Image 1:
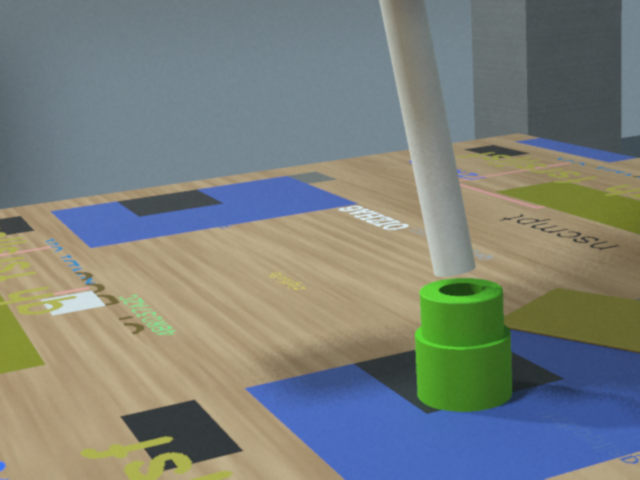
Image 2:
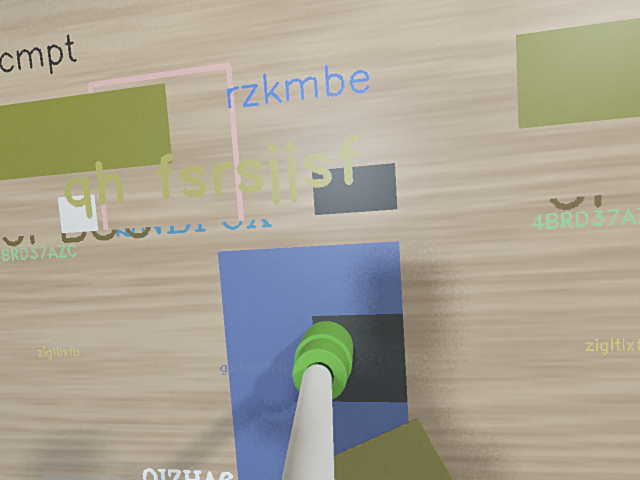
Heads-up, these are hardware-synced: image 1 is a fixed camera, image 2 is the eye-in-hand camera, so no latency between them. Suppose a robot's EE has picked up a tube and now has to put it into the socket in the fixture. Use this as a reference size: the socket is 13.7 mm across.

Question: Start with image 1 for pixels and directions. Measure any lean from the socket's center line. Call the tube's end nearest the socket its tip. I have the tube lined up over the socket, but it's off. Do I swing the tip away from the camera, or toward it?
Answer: Away from the camera.

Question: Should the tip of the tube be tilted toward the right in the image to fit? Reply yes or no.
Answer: no

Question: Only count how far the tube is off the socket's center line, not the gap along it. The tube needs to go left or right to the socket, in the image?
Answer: Right

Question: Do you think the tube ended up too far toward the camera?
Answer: Yes

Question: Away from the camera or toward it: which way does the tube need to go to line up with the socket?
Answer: away
